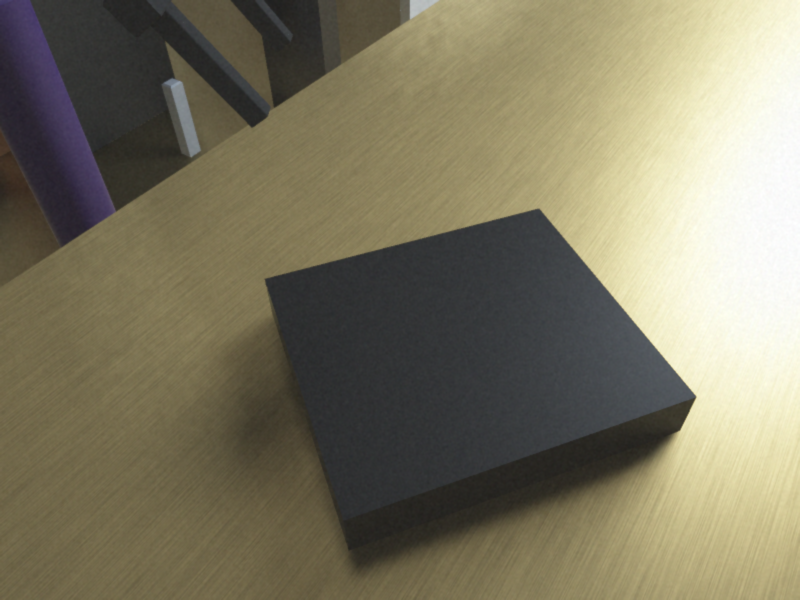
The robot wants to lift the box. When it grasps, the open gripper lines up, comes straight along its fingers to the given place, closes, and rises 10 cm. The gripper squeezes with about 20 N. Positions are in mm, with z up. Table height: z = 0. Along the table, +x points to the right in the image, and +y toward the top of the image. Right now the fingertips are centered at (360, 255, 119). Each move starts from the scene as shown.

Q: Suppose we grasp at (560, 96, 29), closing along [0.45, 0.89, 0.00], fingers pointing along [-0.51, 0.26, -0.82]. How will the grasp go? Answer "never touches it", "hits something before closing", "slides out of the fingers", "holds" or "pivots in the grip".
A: slides out of the fingers

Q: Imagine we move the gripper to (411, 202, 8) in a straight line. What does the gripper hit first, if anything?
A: The box

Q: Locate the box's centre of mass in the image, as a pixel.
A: (460, 350)

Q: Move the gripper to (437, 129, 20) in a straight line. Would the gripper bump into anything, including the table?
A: Yes

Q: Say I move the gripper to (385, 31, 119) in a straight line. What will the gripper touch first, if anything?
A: Nothing

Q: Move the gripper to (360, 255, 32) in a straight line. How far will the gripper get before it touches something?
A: All the way

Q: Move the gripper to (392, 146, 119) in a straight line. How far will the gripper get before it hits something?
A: All the way
